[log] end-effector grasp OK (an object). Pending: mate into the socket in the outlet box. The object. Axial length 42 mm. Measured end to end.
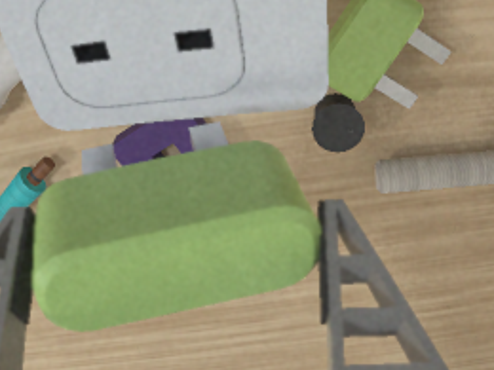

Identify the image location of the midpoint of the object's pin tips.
(151, 142)

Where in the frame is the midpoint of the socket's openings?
(141, 46)

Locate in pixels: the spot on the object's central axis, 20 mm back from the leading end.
(163, 197)

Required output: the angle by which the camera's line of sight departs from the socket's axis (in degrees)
40

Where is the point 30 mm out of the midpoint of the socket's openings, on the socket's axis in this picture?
(124, 154)

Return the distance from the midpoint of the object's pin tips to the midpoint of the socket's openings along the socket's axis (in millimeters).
16.6

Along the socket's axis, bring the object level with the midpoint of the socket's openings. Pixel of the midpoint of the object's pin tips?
(158, 87)

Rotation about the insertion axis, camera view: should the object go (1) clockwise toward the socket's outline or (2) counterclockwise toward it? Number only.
2

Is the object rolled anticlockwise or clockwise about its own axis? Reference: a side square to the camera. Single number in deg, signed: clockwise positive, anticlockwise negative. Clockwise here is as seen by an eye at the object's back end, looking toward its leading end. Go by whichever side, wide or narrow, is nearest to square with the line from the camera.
+1

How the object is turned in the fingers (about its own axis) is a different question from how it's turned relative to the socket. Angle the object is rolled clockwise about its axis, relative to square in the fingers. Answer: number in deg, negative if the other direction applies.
-2

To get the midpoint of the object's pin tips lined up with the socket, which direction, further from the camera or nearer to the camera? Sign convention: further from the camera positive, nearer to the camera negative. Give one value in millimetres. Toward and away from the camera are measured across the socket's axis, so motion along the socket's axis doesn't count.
-11.0

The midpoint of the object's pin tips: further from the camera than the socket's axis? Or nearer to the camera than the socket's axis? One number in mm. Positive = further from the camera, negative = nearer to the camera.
+11.0

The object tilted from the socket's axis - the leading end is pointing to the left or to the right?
Left

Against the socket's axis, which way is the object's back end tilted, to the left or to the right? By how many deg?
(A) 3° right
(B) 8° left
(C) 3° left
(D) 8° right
D

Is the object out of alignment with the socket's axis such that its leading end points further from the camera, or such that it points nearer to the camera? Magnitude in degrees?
19° further
